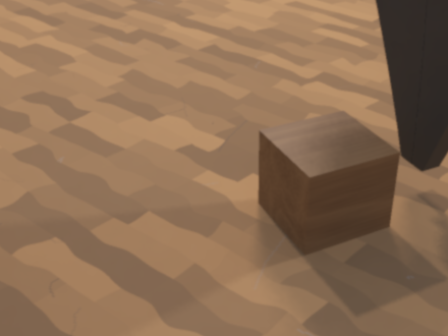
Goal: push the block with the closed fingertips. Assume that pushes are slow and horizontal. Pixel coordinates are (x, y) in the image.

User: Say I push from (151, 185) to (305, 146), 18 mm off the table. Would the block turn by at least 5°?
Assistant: Yes

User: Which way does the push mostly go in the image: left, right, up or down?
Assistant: right
